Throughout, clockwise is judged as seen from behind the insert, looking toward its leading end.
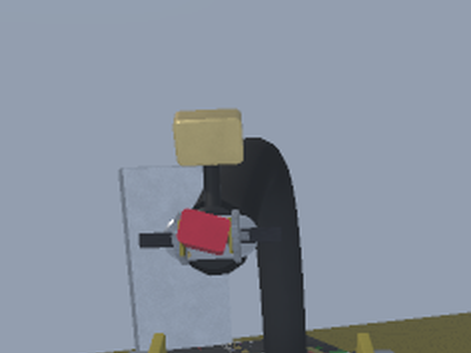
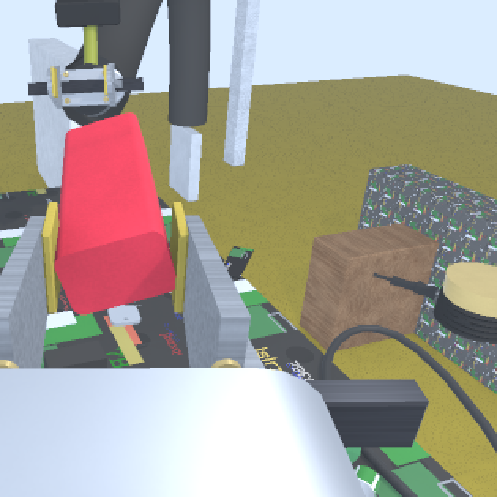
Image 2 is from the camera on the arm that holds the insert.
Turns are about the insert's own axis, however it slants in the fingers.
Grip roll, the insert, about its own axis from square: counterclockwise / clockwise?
counterclockwise
